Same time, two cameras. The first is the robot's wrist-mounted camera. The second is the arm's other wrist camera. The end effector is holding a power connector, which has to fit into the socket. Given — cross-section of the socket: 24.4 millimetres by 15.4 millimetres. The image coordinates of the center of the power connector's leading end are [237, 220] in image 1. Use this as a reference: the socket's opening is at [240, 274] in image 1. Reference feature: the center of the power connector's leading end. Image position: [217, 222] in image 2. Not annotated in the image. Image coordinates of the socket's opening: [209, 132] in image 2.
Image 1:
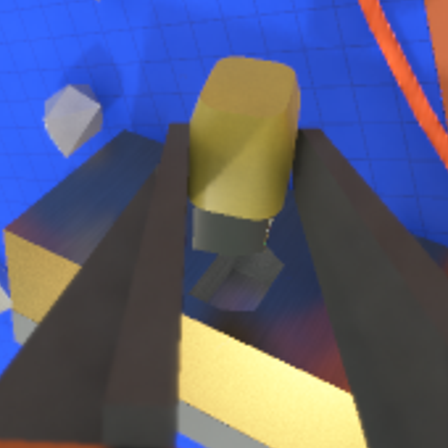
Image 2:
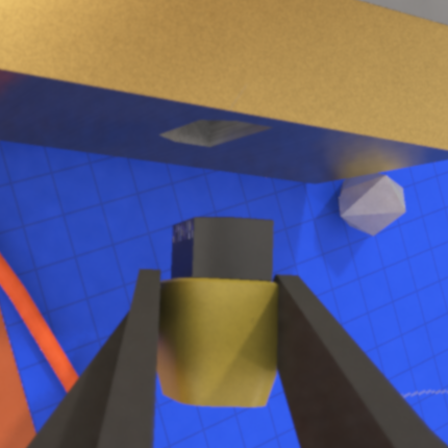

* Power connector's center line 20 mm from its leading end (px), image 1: [243, 147]
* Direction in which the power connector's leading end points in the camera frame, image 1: [-0.03, 0.88, 0.48]
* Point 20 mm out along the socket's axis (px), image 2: [206, 226]
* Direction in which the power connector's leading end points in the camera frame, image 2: [0.04, -0.99, 0.12]
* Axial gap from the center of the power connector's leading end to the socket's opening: 0.020 m
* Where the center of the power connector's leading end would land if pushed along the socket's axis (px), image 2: [220, 129]
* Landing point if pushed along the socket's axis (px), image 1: [232, 284]

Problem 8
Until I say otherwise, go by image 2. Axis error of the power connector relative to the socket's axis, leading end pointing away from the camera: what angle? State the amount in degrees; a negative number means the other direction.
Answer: 0

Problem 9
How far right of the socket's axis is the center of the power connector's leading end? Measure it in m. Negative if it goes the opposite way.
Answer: 0.002

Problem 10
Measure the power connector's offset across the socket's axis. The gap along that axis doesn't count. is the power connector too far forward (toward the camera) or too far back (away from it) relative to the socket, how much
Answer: too far forward, 3 mm

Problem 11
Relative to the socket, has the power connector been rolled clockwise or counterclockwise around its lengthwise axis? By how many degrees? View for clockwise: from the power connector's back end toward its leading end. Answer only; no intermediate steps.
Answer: 15° counterclockwise

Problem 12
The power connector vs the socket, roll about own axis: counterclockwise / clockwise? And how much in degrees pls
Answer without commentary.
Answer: 15° counterclockwise

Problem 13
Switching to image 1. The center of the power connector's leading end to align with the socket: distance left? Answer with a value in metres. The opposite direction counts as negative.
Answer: -0.002
